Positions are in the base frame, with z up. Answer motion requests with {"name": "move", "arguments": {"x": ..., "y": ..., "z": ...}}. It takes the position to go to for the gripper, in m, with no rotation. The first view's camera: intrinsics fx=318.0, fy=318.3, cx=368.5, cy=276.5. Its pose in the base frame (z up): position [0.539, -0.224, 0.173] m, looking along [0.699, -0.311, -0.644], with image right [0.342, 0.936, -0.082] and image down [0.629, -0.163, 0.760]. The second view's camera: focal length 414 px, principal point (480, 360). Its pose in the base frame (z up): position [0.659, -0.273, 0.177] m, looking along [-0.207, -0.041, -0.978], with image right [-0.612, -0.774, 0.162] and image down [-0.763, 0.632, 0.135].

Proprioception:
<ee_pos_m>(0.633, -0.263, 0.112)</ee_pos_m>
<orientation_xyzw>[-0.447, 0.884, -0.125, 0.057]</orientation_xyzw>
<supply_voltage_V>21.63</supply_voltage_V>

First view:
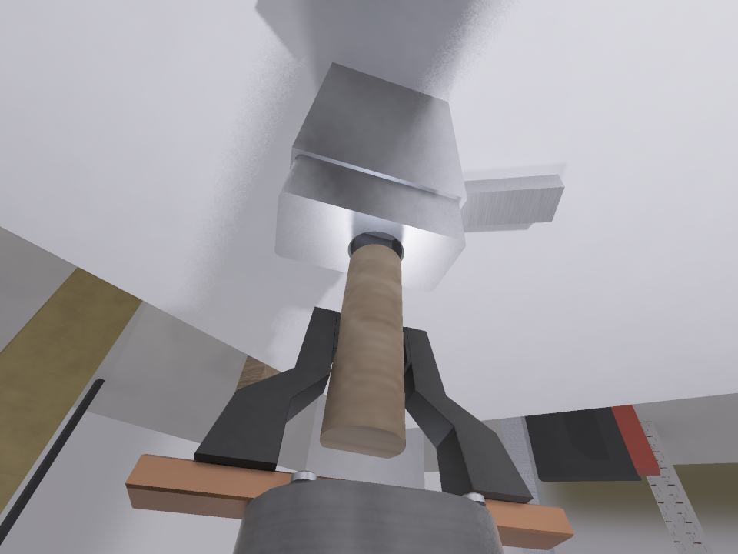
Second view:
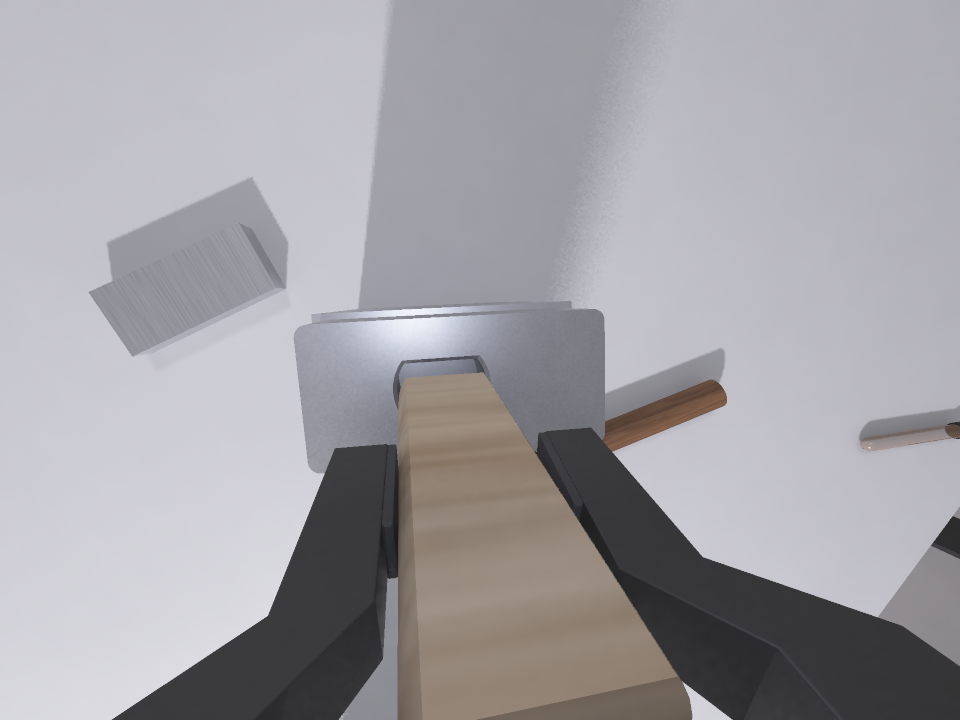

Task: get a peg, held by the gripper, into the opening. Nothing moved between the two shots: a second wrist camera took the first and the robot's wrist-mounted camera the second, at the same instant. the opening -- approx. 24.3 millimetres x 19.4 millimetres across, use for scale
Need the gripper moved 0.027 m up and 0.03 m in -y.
{"name": "move", "arguments": {"x": 0.633, "y": -0.293, "z": 0.139}}
